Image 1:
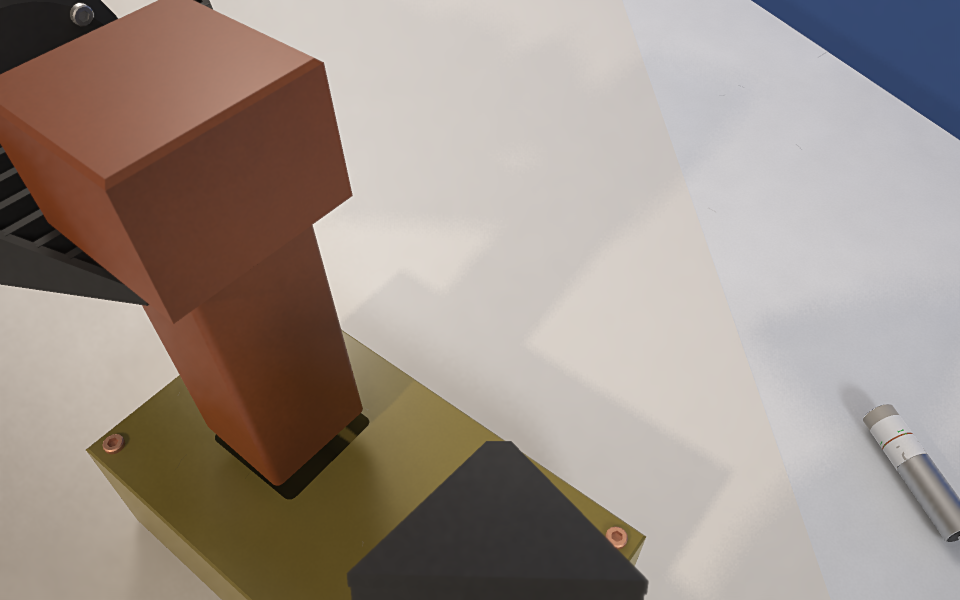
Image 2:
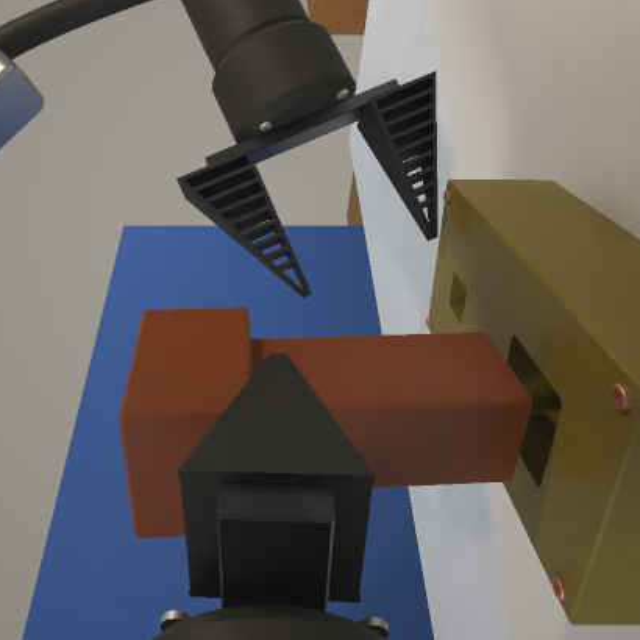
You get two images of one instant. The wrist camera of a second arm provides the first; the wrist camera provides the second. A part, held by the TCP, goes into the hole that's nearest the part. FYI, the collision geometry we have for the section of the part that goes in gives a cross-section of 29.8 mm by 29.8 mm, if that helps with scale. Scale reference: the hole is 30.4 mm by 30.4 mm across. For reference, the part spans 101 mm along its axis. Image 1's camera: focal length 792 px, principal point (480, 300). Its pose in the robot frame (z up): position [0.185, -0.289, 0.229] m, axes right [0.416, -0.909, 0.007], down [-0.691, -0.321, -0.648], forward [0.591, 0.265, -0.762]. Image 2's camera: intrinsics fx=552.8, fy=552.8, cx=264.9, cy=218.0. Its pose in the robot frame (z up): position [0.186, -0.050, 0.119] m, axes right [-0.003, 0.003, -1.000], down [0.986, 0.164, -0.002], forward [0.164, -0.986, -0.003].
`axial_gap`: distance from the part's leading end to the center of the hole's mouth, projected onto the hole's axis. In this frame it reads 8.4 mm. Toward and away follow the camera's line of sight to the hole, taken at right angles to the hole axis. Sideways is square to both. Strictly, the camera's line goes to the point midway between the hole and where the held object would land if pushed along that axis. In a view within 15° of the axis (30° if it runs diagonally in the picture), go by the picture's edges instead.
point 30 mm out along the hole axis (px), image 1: (271, 364)
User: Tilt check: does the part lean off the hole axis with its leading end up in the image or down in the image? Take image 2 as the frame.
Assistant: up
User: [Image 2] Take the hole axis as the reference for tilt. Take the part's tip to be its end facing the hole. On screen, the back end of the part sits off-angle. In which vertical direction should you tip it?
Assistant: Up
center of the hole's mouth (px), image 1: (292, 429)
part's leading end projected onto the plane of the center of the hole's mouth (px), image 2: (525, 403)
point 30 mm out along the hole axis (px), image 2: (421, 407)
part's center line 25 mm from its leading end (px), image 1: (261, 356)
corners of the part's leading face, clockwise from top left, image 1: (204, 423), (291, 352), (365, 408), (277, 488)
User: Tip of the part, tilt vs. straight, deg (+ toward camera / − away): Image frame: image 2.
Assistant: -3°
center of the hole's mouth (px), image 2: (525, 407)
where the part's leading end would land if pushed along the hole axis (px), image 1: (290, 432)
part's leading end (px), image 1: (285, 415)
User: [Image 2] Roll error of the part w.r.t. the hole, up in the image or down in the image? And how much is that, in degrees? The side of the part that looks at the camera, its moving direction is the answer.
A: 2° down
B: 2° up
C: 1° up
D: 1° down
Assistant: A
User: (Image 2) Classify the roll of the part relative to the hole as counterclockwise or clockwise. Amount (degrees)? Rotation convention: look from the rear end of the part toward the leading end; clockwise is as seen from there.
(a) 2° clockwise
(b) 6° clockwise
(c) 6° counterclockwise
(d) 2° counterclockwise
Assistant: a
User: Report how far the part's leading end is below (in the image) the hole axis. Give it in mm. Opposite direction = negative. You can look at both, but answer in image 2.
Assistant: -1.0
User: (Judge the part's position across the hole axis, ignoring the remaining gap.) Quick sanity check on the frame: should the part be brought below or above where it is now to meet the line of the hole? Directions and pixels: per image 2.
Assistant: Below
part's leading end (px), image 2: (496, 403)
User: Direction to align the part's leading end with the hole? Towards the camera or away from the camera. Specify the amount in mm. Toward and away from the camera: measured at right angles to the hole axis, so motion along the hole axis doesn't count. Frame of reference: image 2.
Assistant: 0.4 mm away
